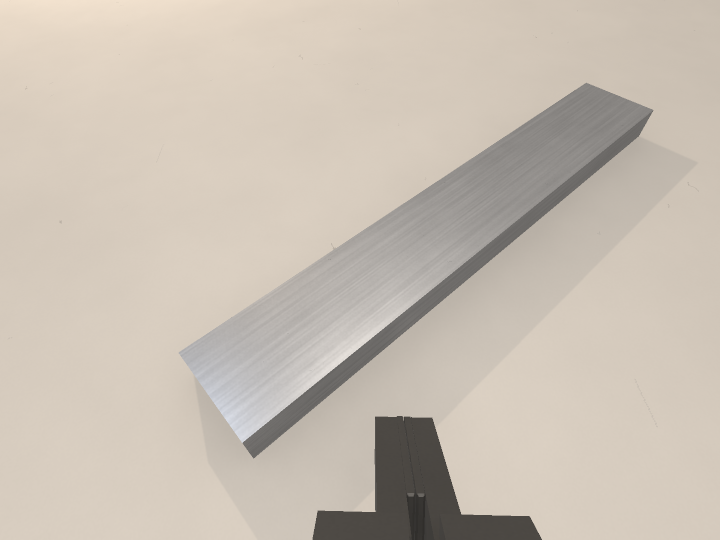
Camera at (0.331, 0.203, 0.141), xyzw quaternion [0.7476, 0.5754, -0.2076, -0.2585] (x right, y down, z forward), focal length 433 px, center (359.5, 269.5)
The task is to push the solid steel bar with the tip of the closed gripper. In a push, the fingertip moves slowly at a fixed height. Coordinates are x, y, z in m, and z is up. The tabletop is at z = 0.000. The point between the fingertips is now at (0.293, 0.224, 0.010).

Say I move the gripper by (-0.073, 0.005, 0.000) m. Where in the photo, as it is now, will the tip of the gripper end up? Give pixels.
(357, 252)

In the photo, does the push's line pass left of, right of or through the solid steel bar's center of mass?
Left of it

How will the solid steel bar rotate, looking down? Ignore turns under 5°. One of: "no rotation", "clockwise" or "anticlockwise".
clockwise

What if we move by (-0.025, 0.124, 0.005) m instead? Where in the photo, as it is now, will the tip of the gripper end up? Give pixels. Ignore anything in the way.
(705, 276)
